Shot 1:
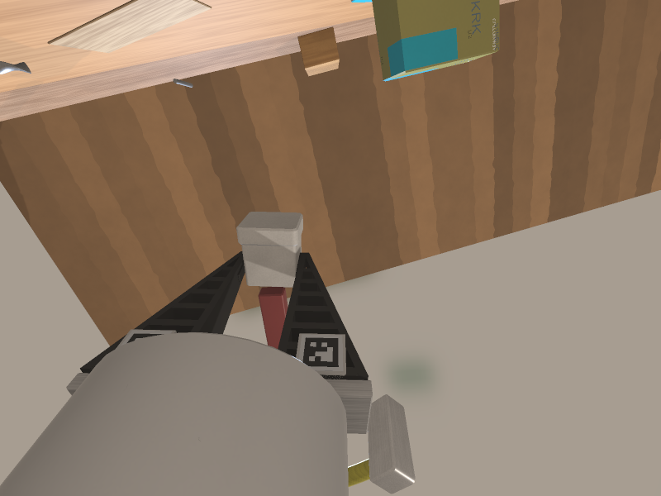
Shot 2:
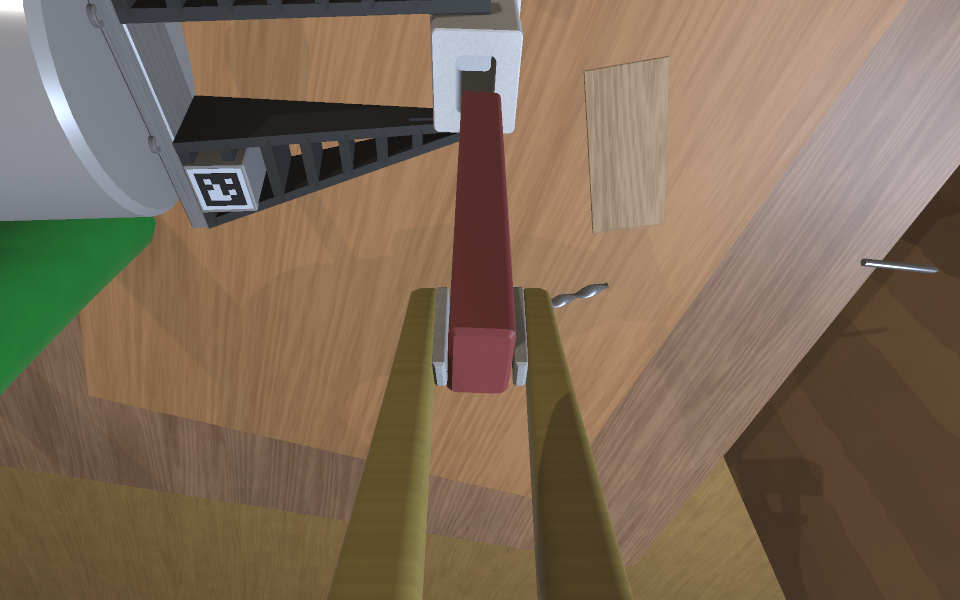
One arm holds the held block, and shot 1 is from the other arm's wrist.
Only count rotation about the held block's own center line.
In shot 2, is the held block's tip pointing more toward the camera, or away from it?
away
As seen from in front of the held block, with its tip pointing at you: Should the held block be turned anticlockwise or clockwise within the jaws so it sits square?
clockwise
